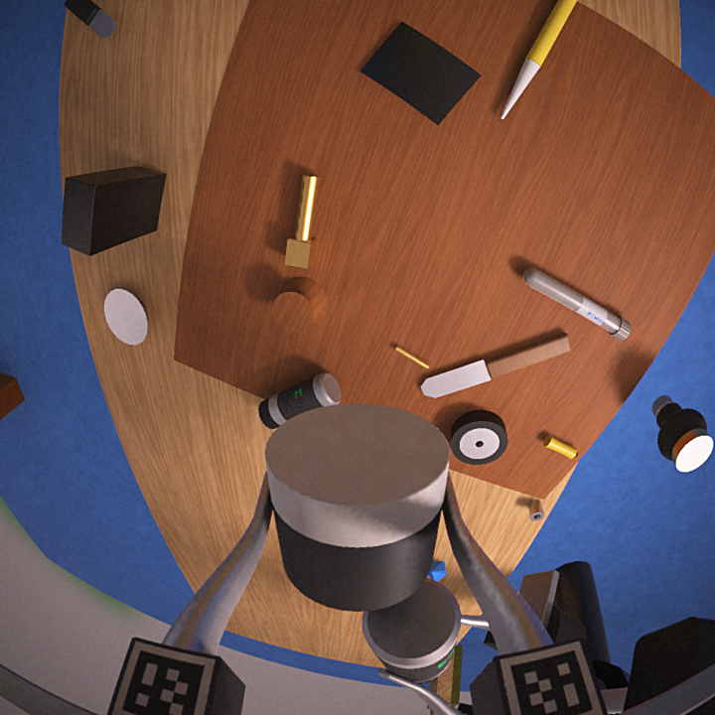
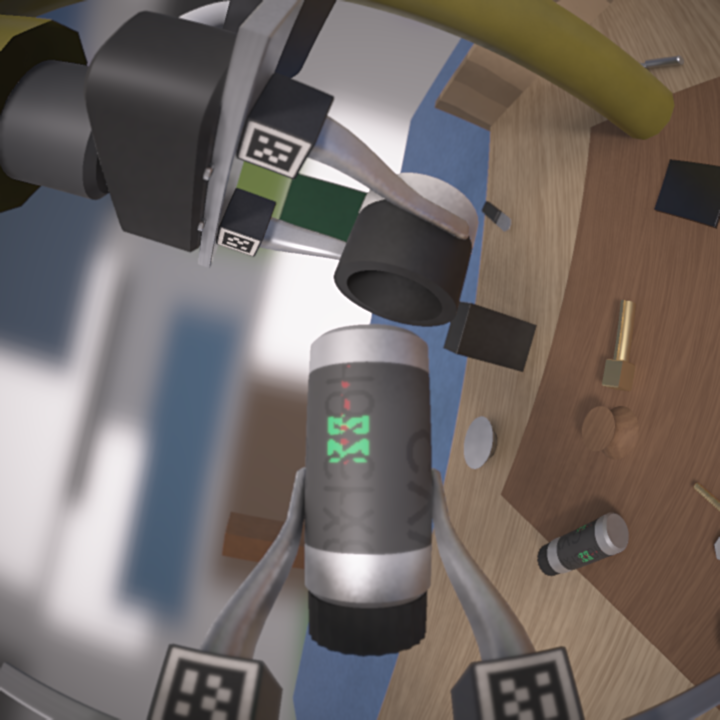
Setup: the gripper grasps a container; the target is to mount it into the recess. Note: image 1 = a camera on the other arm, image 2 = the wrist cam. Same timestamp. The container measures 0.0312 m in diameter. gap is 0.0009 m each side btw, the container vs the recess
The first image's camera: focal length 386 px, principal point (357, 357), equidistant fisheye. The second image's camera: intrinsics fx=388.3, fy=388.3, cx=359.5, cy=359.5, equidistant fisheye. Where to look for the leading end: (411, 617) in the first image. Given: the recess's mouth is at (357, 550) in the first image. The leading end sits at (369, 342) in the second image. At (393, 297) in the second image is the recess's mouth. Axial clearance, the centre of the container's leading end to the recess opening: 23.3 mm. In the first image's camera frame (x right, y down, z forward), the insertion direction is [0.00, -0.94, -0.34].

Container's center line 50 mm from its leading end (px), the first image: (416, 646)
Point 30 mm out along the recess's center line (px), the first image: (357, 606)
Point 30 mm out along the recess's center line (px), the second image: (365, 382)
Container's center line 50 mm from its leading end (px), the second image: (368, 536)
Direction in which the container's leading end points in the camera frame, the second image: [0.01, -0.96, 0.28]
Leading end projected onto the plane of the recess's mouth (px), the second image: (394, 269)
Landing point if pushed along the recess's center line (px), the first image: (418, 574)
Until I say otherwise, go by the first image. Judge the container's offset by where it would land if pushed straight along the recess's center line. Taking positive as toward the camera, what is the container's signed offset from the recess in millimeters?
+8 mm
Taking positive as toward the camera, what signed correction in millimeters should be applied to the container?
-8 mm
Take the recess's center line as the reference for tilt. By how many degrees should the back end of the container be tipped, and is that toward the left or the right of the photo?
7°, toward the left.
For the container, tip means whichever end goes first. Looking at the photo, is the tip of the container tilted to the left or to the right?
To the left.
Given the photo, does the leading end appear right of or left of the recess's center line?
Right
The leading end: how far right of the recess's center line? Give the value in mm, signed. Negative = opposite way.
17
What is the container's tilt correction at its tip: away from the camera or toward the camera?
The tip needs 17° away from the camera.
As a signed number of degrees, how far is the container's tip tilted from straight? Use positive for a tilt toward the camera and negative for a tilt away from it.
+17°
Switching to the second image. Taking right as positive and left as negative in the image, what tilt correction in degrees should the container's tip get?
18°
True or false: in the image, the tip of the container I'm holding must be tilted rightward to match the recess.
True
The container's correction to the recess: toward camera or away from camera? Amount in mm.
Away from camera, 19 mm.
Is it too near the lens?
Yes
